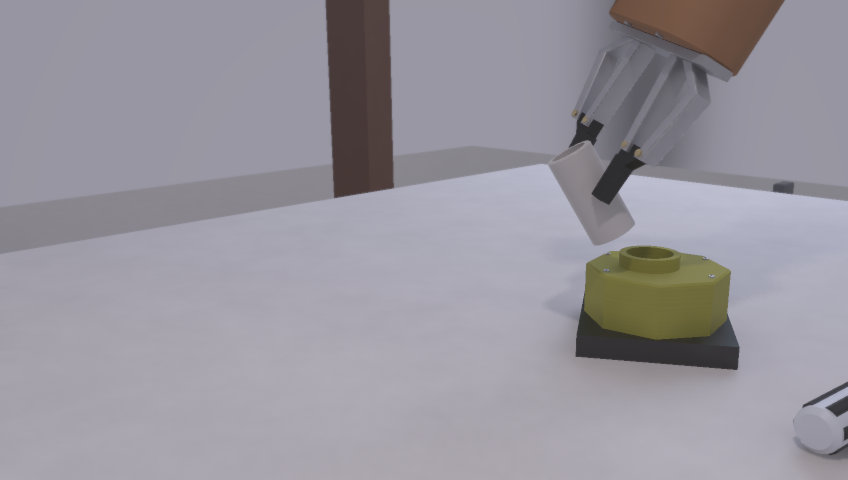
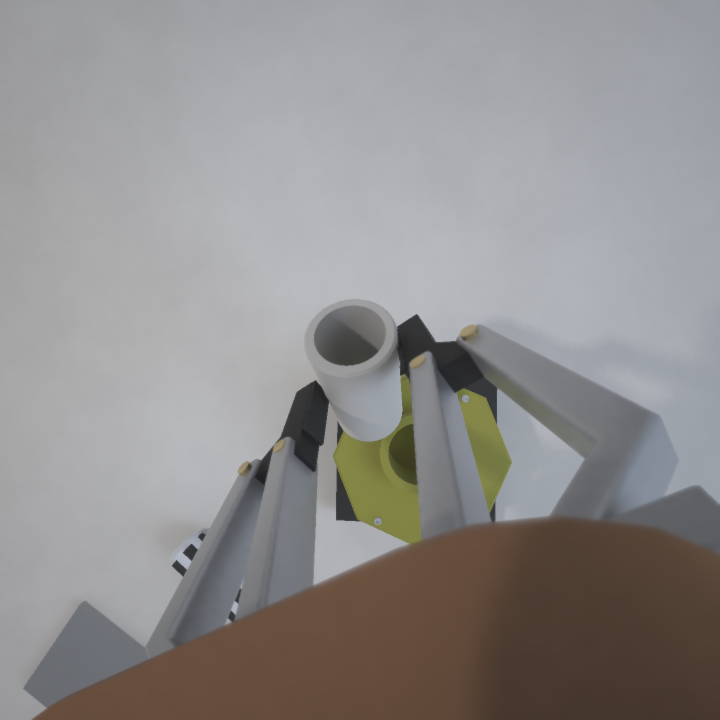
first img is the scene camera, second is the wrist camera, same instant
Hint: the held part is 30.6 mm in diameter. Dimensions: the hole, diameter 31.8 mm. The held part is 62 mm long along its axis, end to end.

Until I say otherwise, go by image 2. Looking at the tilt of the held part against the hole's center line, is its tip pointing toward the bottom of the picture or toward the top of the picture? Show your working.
Tip at (369, 409)
50 mm back along its center line: (354, 353)
If it were straight, that would be at (362, 428)
The difference has a component of 74.2 px toward the top of the picture
At about 2.96 px/mm, that's 74.2 / 2.96 = 25.1 mm
Its tail end leans asin(25.1 / 50) = 30° that way, so its tip points toward the bottom of the picture
Final answer: Down
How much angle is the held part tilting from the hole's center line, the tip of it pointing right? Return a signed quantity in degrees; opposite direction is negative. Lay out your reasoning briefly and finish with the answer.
Tip at (369, 409)
50 mm back along its center line: (354, 353)
If it were straight, that would be at (362, 428)
The difference has a component of 9.5 px left
At about 2.95 px/mm, that's 9.5 / 2.95 = 3.2 mm
Its tail end leans asin(3.2 / 50) = 4° that way, so its tip points right
Final answer: 4
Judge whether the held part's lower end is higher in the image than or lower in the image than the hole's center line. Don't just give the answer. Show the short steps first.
Tip at (369, 409), hole at (419, 454)
Gap along the axis ≈ 18.6 mm
Pushed straight in, it lands at (370, 405)
Its miss has a component of 48.6 px toward the top of the picture
Scale that way ≈ 1.95 px/mm
Offset = 48.6 / 1.95 = 24.9 mm
Final answer: Higher
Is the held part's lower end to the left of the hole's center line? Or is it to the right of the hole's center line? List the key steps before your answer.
Tip at (369, 409), hole at (419, 454)
Gap along the axis ≈ 18.6 mm
Pushed straight in, it lands at (370, 405)
Its miss has a component of 48.6 px left
Scale that way ≈ 1.96 px/mm
Offset = 48.6 / 1.96 = 24.8 mm
Final answer: Left
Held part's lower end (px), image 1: (613, 233)
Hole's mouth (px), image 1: (649, 252)
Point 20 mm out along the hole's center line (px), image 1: (651, 224)
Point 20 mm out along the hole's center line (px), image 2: (423, 465)
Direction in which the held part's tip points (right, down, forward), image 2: [0.12, 0.51, 0.85]
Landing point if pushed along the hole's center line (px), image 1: (612, 260)
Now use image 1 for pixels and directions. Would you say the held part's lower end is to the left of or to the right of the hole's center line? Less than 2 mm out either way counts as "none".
Left
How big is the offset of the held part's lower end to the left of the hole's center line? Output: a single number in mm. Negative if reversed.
24.1
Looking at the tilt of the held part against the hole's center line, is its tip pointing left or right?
Right
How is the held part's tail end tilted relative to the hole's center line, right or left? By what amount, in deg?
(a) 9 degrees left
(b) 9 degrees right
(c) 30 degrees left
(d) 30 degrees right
c
